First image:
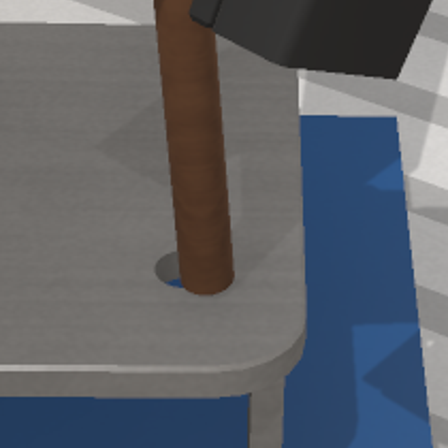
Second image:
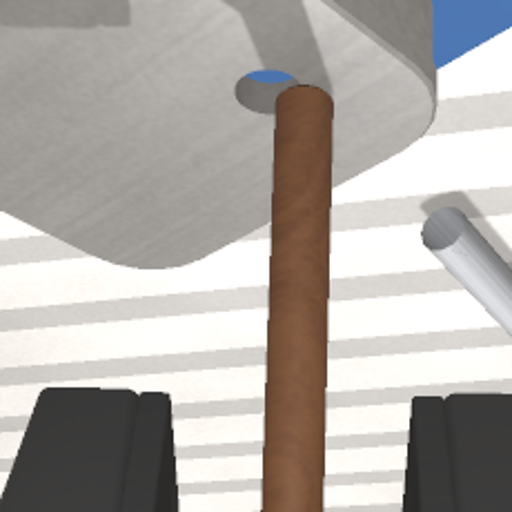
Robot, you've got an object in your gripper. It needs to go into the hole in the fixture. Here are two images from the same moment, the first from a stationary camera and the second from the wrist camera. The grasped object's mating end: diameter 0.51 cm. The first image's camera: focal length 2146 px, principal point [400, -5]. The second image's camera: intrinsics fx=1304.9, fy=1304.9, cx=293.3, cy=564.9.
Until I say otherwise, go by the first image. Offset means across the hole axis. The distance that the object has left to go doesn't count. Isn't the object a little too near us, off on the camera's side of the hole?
Yes

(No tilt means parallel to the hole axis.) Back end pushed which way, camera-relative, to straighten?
Away from the camera.

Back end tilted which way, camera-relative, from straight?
Toward the camera.

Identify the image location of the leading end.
[207, 281]

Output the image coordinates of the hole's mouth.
[186, 268]

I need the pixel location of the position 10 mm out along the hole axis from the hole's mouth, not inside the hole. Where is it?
[187, 181]

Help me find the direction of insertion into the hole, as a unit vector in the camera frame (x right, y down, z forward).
[-0.06, 0.87, 0.49]

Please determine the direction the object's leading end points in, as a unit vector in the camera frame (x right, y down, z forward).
[0.02, 0.84, 0.55]

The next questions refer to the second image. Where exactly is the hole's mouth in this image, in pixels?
[268, 92]

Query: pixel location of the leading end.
[304, 98]

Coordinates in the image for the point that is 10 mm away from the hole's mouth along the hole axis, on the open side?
[265, 192]

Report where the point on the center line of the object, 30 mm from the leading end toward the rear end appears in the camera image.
[294, 428]

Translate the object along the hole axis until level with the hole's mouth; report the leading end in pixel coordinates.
[304, 94]

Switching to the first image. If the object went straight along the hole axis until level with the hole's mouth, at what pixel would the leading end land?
[207, 284]

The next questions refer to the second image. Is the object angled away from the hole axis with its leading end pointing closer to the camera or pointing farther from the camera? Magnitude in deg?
Closer, 6°

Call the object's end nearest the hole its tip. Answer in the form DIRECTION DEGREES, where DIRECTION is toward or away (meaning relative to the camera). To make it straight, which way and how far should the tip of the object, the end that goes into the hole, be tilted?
away 6
